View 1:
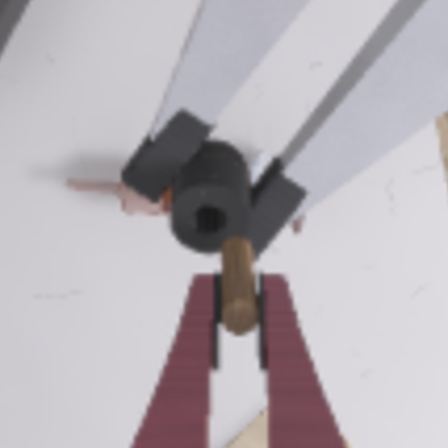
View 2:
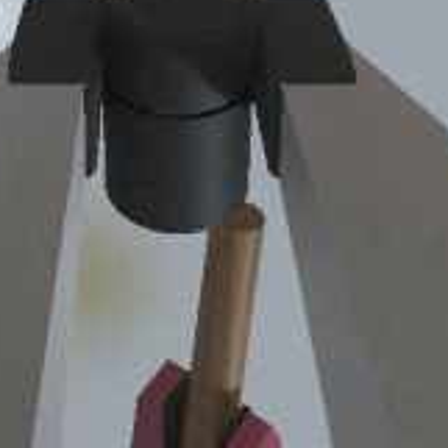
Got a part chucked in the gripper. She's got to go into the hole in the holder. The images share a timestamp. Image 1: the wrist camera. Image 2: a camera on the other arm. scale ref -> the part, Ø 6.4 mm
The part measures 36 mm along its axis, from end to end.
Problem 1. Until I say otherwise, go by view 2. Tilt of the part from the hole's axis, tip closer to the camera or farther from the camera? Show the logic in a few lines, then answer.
Tip at (237, 214)
30 mm back along its center line: (208, 441)
If it were straight, that would be at (230, 404)
The difference has a component of 42.1 px closer to the camera
At about 7.66 px/mm, that's 42.1 / 7.66 = 5.5 mm
Its rear end leans asin(5.5 / 30) = 11° that way, so its tip points farther from the camera
So: farther
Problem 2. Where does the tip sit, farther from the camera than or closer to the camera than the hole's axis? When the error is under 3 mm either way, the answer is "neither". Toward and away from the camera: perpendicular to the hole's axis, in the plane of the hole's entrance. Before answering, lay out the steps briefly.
View 2: tip at (237, 214), hole at (176, 179)
View 1: tip at (236, 251), hole at (208, 220)
Let g be the gap along the axis, d the offset away from view 2's camera, and s the offset to the right in view 2
s ≈ 7.2 mm
In view 2 it looks 3.7 mm out along the axis: 0.76 g - 0.65 d + 0.03 s = 3.7
In view 1 it looks 6.1 mm out along the axis: 0.47 g + 0.78 d + 0.42 s = 6.1
Solving: g = 5.3 mm, d = 0.8 mm
So: neither
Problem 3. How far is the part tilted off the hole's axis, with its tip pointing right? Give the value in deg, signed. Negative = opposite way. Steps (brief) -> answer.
Tip at (237, 214)
30 mm back along its center line: (208, 441)
If it were straight, that would be at (230, 404)
The difference has a component of 22.3 px left
At about 8.1 px/mm, that's 22.3 / 8.1 = 2.8 mm
Its rear end leans asin(2.8 / 30) = 5° that way, so its tip points right
So: 5
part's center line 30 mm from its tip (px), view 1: (239, 305)
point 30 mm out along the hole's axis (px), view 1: (204, 298)
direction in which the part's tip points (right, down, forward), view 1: [0.01, -0.34, 0.94]
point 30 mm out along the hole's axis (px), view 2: (173, 375)
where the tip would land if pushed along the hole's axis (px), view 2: (239, 177)
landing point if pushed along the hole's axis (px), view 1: (236, 238)
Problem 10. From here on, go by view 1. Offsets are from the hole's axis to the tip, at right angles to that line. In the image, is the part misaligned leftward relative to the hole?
No
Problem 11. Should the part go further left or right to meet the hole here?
left
